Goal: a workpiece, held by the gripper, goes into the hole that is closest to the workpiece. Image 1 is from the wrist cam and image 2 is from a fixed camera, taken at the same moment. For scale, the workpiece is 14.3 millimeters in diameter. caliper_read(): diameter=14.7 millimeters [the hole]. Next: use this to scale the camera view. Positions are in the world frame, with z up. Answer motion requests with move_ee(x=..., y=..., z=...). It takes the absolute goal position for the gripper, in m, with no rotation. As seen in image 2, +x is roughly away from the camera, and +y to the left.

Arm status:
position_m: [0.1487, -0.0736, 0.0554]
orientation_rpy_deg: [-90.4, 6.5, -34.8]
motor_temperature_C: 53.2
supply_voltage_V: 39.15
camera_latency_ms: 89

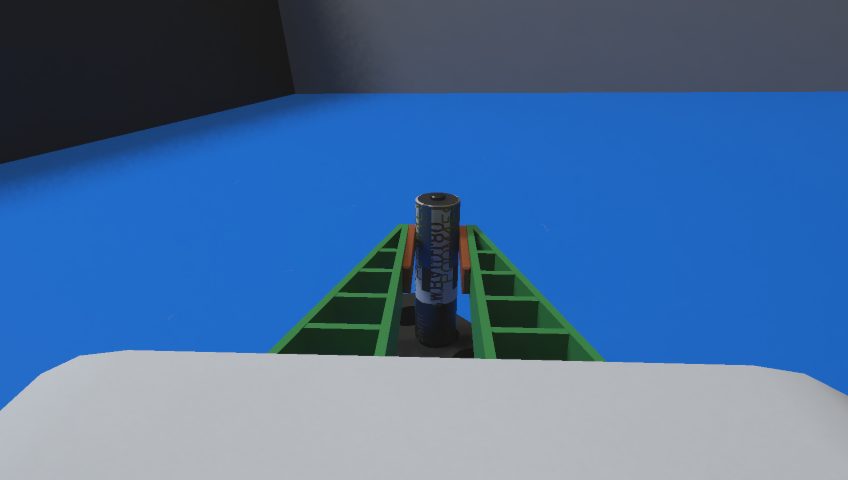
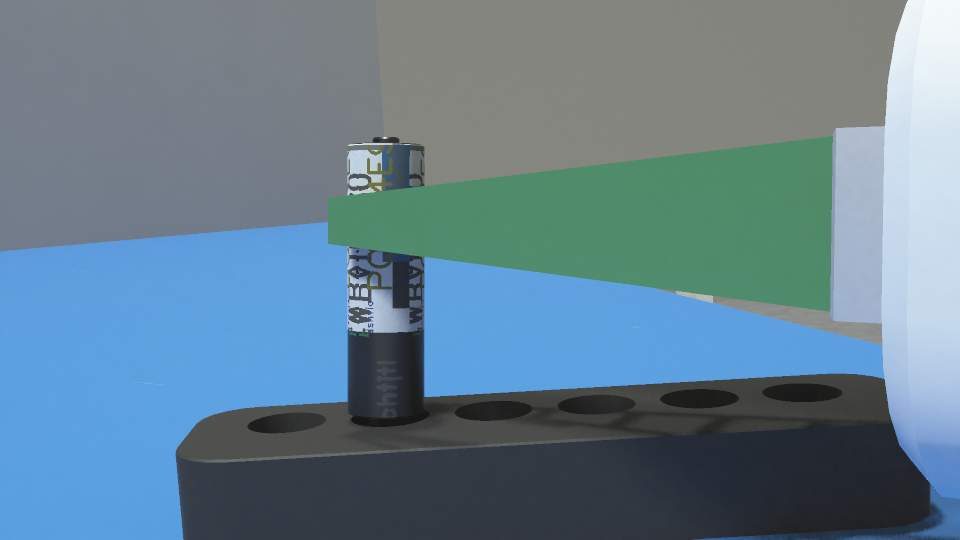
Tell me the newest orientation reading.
[-90.4, 6.5, -34.8]

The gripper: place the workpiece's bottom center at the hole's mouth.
move_ee(x=0.1496, y=-0.0743, z=0.0545)

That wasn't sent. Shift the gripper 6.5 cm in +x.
move_ee(x=0.2137, y=-0.0736, z=0.0554)
